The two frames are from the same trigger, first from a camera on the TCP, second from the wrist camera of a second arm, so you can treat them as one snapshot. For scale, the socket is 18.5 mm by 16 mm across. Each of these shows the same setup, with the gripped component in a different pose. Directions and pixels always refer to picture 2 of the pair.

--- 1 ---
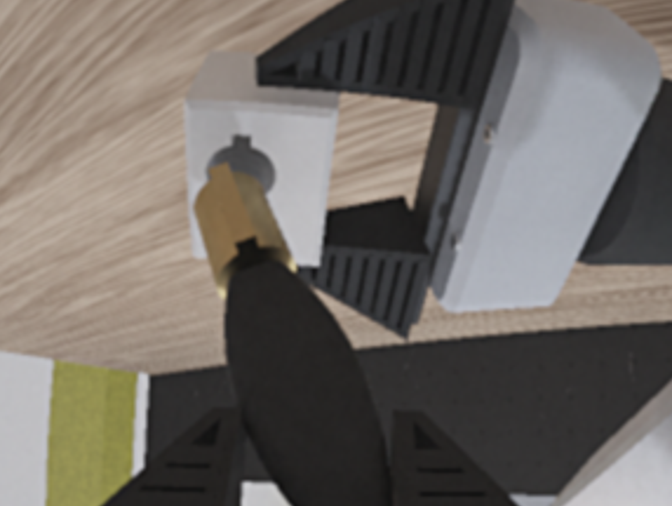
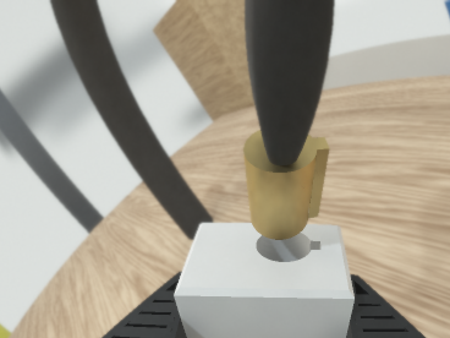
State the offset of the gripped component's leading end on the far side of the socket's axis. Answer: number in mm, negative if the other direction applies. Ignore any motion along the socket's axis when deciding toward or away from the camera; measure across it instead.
+1
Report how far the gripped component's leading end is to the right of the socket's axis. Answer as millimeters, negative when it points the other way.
-1

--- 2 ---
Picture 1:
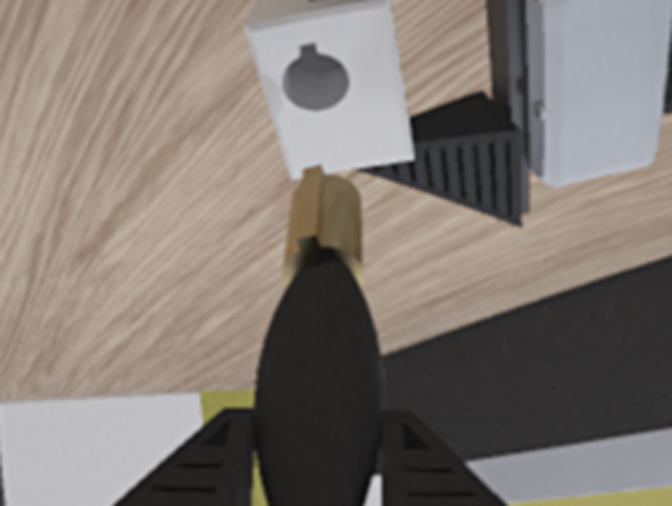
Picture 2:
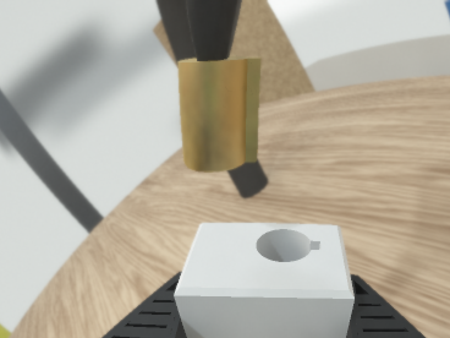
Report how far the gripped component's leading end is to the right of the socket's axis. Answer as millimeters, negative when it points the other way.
-17

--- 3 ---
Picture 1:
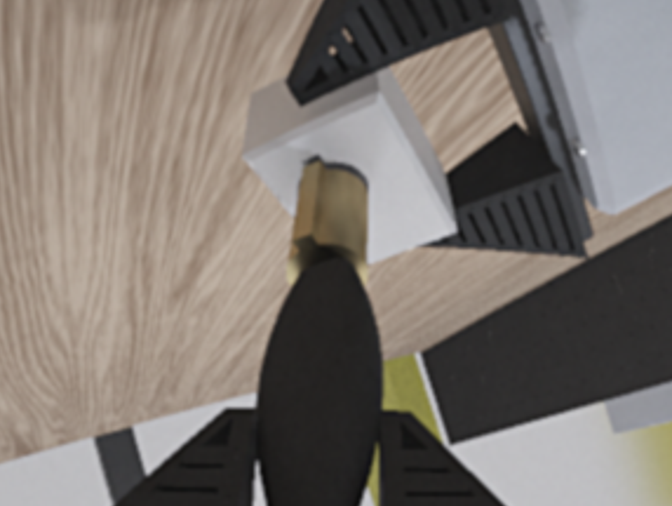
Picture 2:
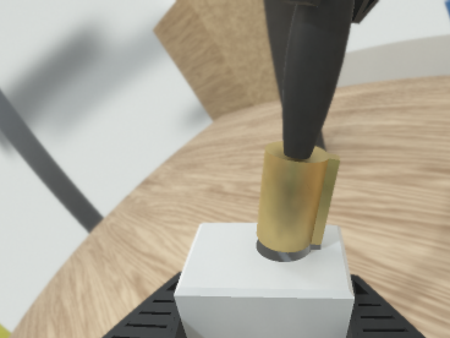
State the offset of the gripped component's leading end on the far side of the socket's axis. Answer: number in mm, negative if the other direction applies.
0
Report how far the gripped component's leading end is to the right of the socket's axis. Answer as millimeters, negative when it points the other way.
0
